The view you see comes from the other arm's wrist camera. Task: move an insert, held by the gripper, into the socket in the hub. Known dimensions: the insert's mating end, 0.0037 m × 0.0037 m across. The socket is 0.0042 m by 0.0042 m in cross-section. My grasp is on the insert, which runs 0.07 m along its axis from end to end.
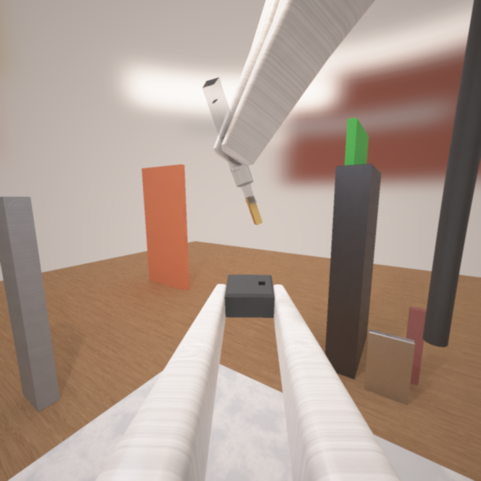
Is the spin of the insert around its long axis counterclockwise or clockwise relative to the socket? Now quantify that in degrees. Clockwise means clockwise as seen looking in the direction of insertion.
Unclear from this view: somewhere between 24° clockwise and 45° counterclockwise. I'd look again from closer, or from another side.

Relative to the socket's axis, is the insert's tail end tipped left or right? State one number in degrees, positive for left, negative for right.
19

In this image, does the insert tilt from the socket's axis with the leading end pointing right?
Yes

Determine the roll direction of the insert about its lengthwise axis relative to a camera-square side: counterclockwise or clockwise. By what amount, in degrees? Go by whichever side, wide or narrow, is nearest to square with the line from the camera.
Unclear from this view: probably between 10° counterclockwise and 79° counterclockwise. A closer look or another angle would help.

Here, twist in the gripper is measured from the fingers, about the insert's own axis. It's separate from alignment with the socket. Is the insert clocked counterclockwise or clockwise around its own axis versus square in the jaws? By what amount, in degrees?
Unclear from this view: somewhere between 60° clockwise and 8° counterclockwise. I'd look again from closer, or from another side.

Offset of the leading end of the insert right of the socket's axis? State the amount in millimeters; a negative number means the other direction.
-2.8

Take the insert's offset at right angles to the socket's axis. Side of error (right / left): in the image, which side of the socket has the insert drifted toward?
Left
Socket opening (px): [261, 283]
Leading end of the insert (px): [258, 223]
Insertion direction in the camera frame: [0.00, 0.92, 0.39]
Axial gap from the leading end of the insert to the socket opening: 38.8 mm
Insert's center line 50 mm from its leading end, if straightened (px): [260, 123]
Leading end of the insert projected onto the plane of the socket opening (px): [257, 283]
